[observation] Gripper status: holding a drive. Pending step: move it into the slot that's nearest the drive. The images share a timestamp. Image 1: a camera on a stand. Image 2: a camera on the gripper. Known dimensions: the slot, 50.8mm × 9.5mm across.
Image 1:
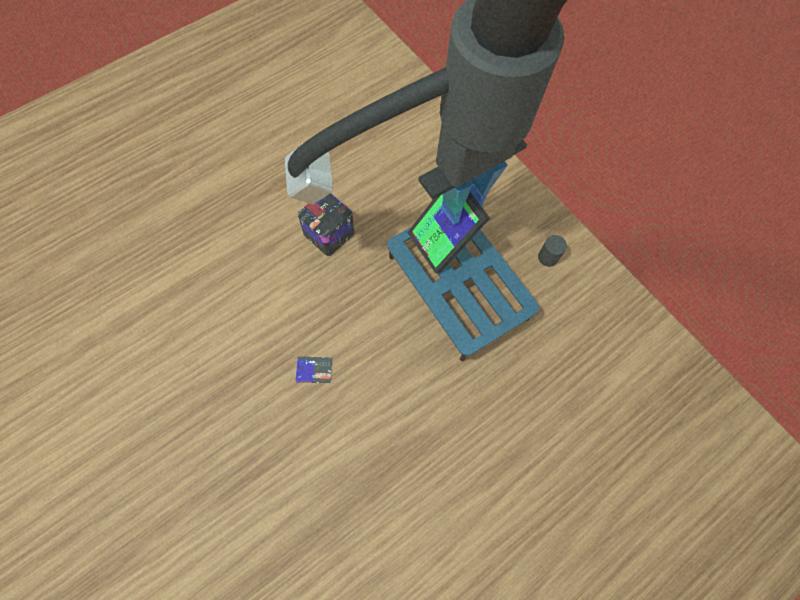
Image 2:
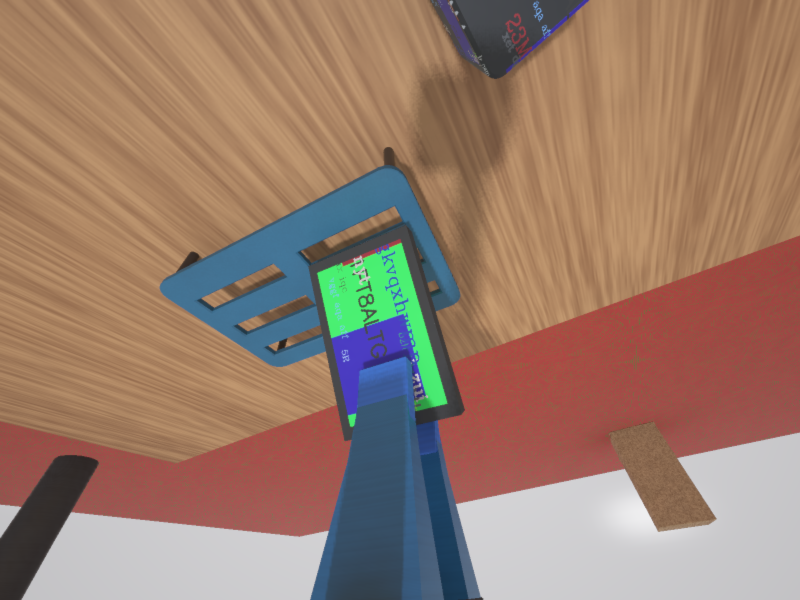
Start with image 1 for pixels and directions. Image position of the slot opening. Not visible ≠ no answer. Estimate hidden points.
(422, 259)
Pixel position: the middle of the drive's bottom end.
(423, 252)
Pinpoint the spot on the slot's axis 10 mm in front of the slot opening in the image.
(423, 254)
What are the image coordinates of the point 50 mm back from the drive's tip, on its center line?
(453, 217)
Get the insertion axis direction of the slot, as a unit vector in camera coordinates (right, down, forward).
[-0.02, 0.37, 0.93]
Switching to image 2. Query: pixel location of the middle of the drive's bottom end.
(358, 249)
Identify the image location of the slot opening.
(349, 239)
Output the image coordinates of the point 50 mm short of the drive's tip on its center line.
(386, 358)
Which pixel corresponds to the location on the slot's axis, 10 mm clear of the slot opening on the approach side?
(348, 252)
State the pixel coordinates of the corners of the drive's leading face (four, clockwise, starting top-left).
(308, 266), (405, 224), (411, 231), (318, 270)
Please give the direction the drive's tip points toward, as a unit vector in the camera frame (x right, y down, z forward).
[-0.26, -0.94, 0.22]
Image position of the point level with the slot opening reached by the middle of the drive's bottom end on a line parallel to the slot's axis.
(359, 241)
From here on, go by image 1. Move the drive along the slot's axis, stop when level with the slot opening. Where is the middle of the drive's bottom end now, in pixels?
(423, 254)
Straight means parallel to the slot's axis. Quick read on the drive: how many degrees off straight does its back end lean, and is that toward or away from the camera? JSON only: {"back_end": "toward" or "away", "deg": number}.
{"back_end": "away", "deg": 21}
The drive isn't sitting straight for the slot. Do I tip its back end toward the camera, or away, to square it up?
Toward
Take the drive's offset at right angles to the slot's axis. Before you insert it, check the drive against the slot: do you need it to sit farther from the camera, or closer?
Closer
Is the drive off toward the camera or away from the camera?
away from the camera
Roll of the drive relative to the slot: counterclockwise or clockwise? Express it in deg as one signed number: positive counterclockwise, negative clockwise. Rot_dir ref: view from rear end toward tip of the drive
0
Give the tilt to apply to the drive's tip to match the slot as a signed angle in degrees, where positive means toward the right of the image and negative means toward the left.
+26°
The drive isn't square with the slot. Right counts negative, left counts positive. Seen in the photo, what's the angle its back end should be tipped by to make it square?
26°
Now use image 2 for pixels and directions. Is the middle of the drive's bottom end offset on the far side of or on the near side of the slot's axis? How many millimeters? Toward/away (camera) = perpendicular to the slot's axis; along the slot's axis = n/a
far side, 1 mm
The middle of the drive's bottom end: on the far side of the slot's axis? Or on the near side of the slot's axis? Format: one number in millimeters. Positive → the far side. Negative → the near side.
1
